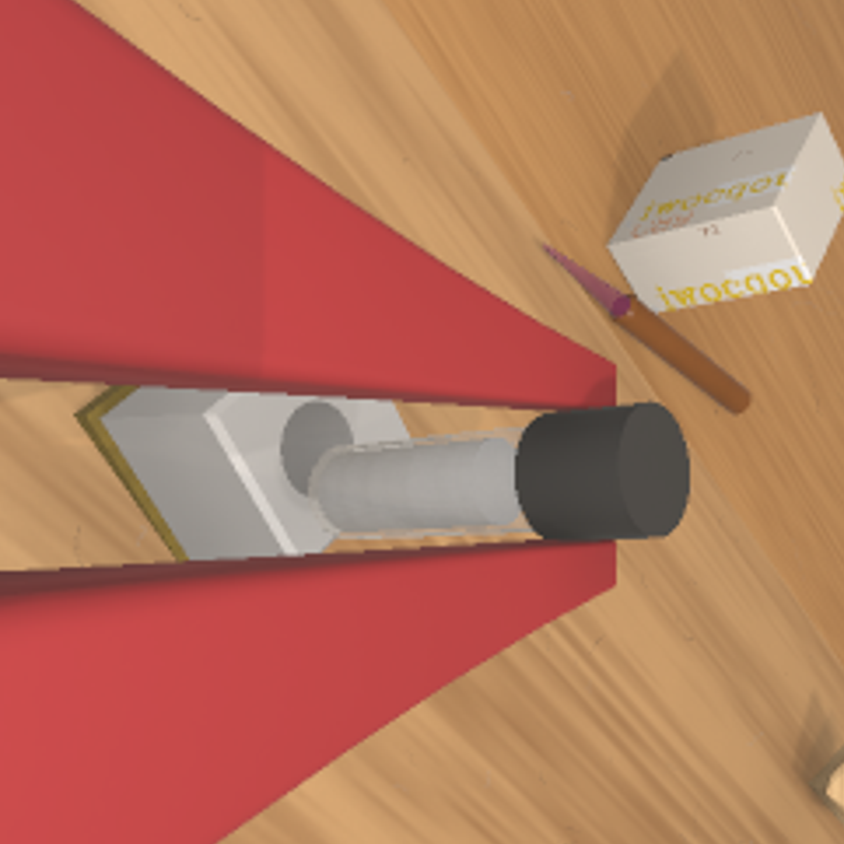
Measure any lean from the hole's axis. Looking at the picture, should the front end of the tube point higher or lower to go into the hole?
higher

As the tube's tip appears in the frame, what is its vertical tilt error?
Tip tilted down

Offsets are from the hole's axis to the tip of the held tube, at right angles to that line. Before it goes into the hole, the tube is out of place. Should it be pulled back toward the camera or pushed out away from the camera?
Pushed out

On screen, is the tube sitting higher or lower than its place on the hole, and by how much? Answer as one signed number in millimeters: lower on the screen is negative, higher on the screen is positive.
-5.8 mm

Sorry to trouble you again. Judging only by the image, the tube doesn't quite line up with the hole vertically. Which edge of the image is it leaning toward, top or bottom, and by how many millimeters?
Bottom, 5.8 mm

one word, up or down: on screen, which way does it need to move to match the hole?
up
